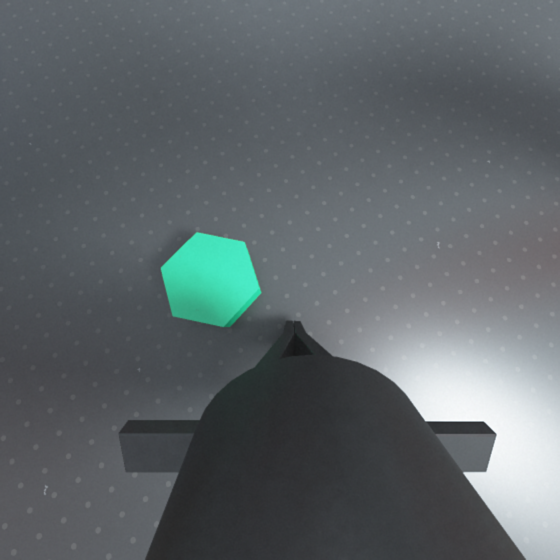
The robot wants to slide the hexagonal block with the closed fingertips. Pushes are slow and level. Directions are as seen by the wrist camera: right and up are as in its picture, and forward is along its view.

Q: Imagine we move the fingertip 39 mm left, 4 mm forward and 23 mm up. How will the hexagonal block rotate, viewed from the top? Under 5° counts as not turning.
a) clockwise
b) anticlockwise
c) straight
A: c
